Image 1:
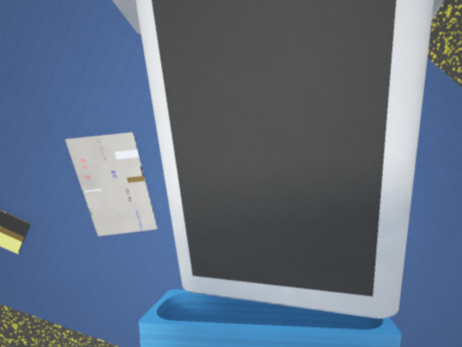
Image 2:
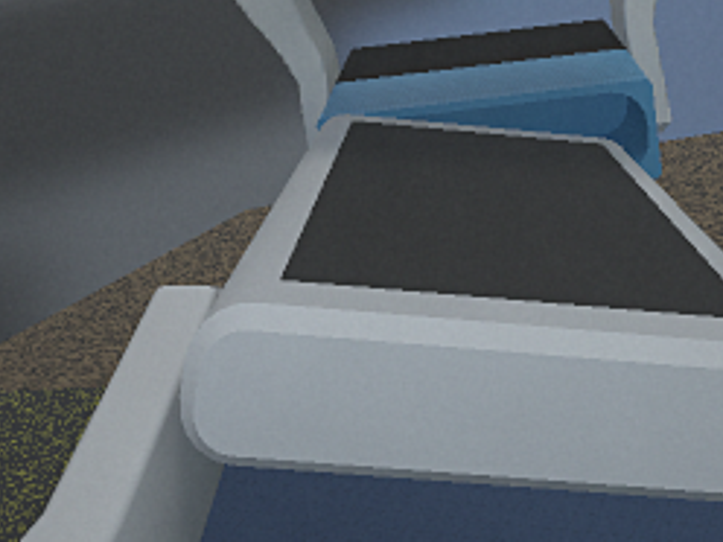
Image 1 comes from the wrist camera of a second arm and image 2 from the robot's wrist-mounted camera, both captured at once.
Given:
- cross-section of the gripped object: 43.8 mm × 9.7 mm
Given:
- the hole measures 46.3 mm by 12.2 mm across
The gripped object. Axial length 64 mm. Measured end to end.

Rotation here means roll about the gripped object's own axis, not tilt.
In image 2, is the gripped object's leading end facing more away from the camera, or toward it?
Away

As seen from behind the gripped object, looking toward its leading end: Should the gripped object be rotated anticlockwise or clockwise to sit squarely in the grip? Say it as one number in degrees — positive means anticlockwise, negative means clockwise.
7

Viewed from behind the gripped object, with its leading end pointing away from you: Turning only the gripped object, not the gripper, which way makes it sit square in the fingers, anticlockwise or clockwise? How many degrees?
7 deg anticlockwise
